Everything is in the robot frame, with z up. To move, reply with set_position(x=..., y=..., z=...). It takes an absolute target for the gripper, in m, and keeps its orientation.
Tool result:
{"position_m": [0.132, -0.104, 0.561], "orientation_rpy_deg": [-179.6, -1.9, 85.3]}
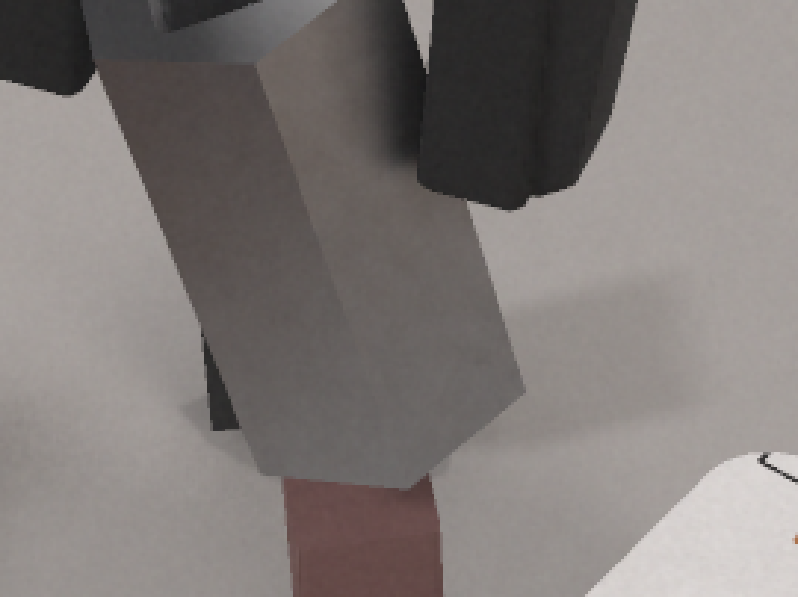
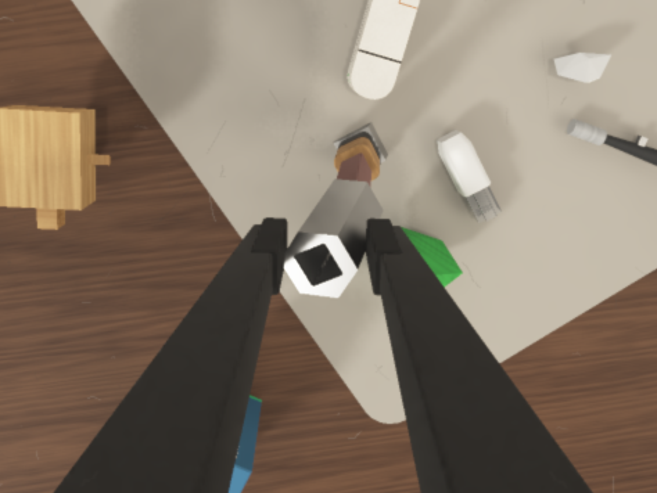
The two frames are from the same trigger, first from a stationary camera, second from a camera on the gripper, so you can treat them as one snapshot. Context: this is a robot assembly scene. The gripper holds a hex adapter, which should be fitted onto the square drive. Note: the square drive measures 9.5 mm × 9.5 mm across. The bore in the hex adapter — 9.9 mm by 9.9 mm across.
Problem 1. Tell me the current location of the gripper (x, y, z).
[0.132, -0.104, 0.561]
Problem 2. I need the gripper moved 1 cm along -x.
set_position(x=0.122, y=-0.104, z=0.561)
